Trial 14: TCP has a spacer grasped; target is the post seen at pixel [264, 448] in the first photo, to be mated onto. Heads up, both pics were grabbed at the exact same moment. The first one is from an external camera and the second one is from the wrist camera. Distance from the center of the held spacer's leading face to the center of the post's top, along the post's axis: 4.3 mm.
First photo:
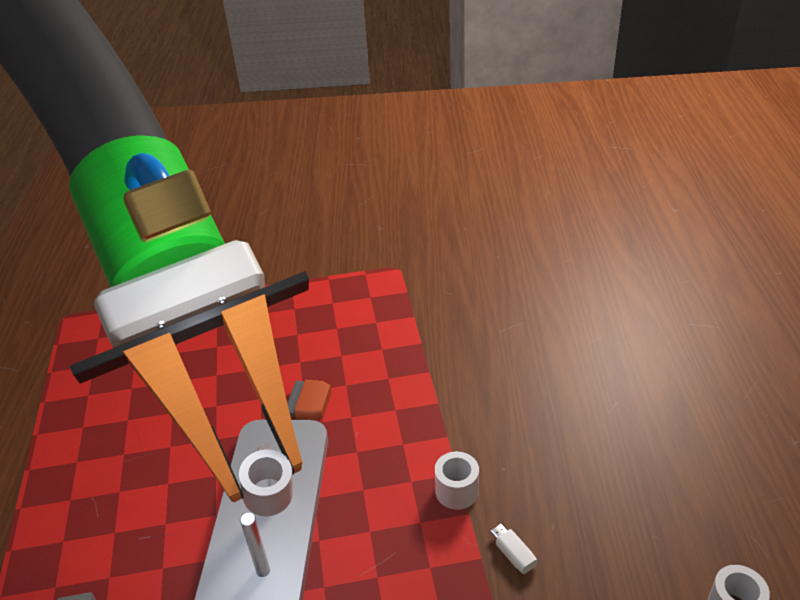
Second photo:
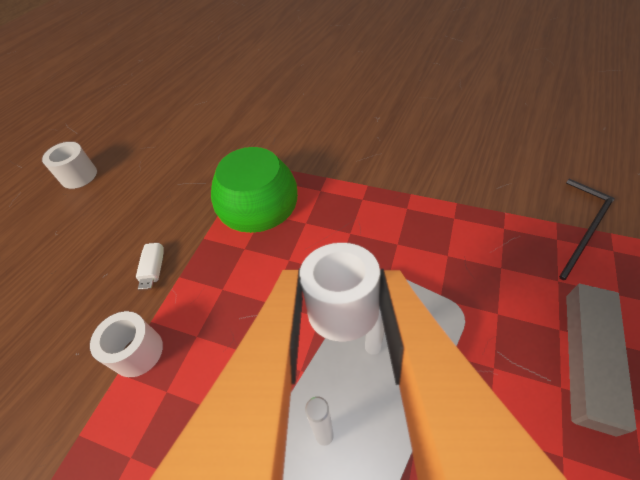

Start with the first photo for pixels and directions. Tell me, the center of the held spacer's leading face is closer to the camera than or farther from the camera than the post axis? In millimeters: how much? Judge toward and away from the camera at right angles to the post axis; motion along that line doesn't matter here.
closer, 34 mm

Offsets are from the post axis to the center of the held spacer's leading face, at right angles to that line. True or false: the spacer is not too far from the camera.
True

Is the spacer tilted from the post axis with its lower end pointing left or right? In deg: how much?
left, 4°

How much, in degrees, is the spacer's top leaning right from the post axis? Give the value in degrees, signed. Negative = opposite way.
4

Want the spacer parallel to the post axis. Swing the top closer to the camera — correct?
no

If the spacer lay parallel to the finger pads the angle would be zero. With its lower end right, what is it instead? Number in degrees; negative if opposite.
-5
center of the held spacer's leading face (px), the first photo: [267, 493]
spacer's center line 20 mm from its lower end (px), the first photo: [265, 474]
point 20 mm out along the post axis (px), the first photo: [258, 424]
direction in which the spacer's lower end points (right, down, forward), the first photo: [-0.07, 0.67, 0.74]
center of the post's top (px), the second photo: [316, 408]
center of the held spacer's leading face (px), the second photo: [343, 310]
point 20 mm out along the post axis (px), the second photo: [312, 392]
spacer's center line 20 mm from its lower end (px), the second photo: [339, 274]
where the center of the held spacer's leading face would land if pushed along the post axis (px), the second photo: [343, 315]
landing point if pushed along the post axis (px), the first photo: [269, 498]
